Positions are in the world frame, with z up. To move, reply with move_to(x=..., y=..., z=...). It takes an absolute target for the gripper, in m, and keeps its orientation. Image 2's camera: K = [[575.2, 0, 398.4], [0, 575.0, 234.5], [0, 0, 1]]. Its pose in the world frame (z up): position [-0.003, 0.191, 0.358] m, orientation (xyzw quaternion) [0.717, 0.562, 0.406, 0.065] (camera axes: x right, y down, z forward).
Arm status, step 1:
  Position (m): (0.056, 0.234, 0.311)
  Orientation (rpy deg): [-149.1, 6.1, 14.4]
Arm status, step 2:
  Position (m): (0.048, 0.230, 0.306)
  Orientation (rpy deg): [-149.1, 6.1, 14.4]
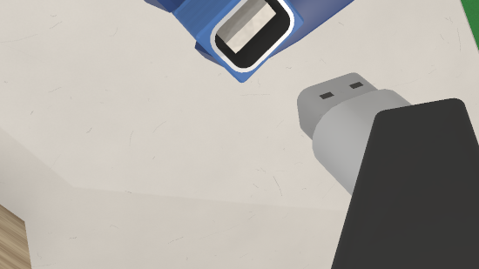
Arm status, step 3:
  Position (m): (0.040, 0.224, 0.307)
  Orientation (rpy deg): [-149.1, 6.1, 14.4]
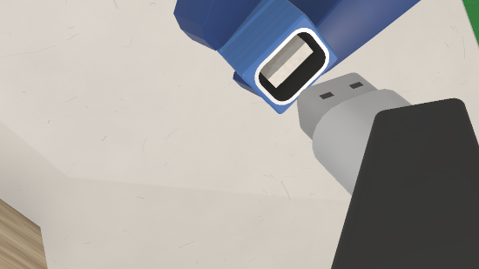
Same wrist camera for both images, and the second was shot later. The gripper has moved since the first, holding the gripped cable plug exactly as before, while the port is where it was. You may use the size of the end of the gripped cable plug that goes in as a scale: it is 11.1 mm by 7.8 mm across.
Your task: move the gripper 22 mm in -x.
move_to(x=0.018, y=0.224, z=0.307)
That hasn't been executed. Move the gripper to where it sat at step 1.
move_to(x=0.056, y=0.234, z=0.311)
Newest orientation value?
[-149.1, 6.1, 14.4]
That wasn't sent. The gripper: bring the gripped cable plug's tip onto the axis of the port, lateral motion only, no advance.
move_to(x=0.042, y=0.225, z=0.307)
